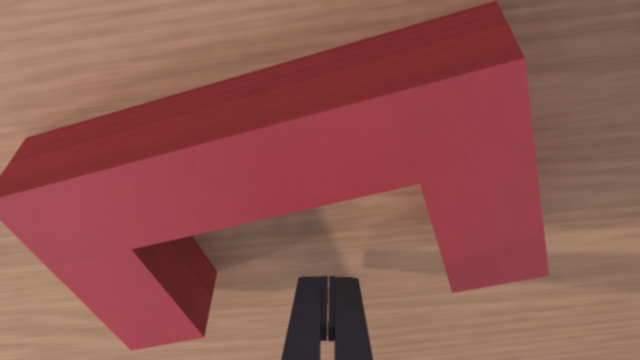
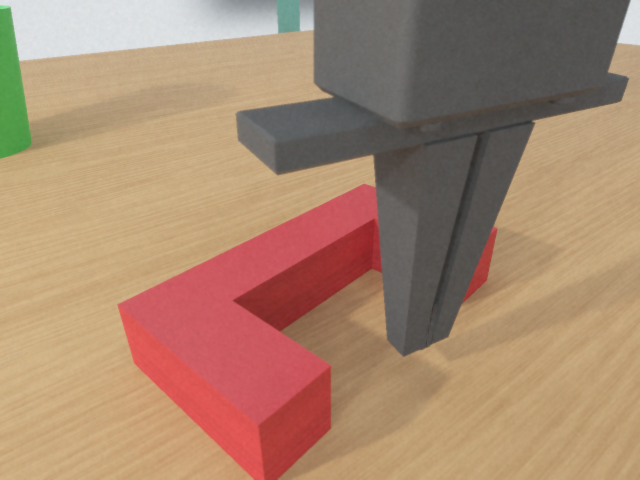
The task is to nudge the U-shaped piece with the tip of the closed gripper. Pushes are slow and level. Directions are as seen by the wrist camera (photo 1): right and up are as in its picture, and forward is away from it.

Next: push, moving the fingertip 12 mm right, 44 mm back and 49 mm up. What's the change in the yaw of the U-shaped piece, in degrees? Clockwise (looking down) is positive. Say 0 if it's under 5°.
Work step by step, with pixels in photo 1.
The push goes from (328, 283) to (397, 64).
In photo 1, it goes mostly up.
The center of mass is at (272, 185). Projected to the push's height, it's at (272, 180).
The push's line passes right of the center of mass.
Pushing up, right of the center of mass, turns it counterclockwise.
Answer: -21
